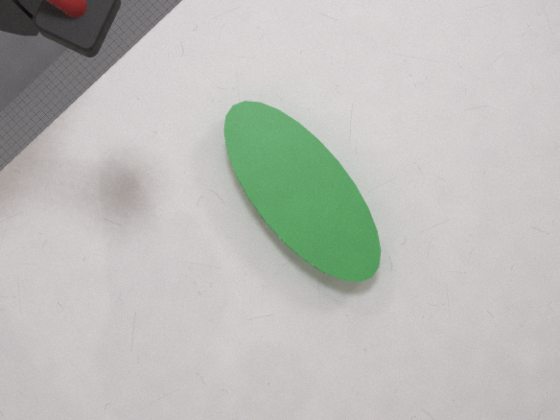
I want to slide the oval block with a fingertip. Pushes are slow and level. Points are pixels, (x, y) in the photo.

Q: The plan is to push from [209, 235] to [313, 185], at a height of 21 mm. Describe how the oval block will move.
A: It slides along with almost no turn.
